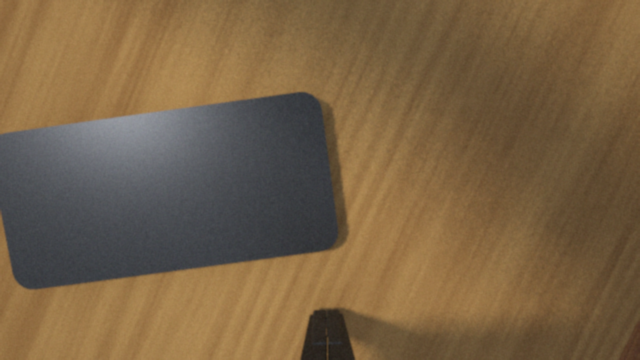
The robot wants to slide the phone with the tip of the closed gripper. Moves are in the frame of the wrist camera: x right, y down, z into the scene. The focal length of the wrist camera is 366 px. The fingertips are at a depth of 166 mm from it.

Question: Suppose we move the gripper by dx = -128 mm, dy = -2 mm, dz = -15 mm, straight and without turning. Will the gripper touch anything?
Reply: No.

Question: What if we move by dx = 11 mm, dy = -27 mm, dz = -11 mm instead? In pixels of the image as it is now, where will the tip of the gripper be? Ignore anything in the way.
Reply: [352, 265]
